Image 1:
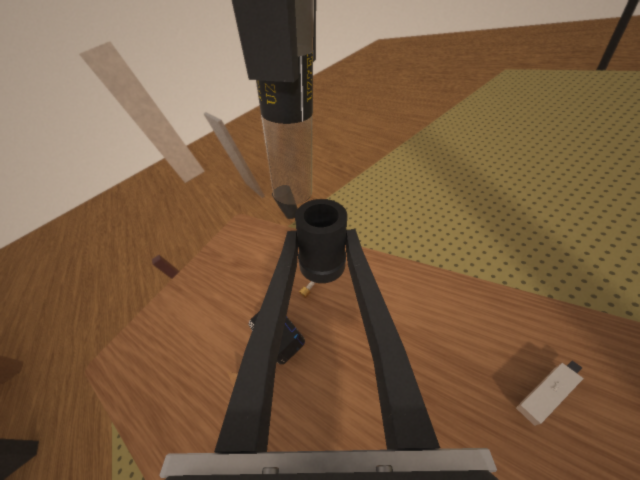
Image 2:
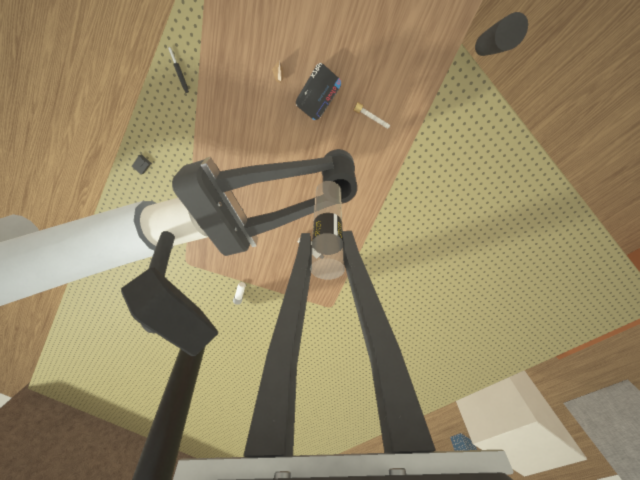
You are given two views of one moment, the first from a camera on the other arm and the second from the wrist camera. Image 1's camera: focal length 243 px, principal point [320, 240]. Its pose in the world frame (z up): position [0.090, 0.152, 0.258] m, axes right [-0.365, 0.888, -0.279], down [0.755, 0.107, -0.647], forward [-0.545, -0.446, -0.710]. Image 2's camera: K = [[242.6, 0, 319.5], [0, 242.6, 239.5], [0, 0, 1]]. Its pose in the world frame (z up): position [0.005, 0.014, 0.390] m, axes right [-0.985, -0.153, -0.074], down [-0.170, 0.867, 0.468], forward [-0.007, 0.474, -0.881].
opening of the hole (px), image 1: [321, 215]
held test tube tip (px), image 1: [292, 193]
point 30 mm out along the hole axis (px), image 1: [320, 174]
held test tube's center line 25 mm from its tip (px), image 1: [289, 150]
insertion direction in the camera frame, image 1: [0.02, 0.68, 0.74]
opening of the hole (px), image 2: [340, 189]
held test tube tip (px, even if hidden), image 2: [328, 191]
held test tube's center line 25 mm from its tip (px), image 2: [328, 209]
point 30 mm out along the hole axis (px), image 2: [341, 207]
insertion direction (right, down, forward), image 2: [0.01, -0.67, 0.74]
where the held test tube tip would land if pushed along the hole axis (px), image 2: [327, 177]
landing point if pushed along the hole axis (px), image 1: [296, 224]
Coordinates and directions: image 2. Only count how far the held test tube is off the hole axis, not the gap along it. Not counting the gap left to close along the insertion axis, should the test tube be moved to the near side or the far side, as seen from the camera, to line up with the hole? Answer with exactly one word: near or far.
far
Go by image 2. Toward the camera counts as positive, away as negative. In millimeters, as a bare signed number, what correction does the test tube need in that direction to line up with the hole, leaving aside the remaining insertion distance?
-14
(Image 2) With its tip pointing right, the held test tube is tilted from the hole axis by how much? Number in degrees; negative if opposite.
2
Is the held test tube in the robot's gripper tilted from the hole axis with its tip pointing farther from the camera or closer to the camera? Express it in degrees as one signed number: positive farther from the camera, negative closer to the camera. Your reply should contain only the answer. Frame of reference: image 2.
-3
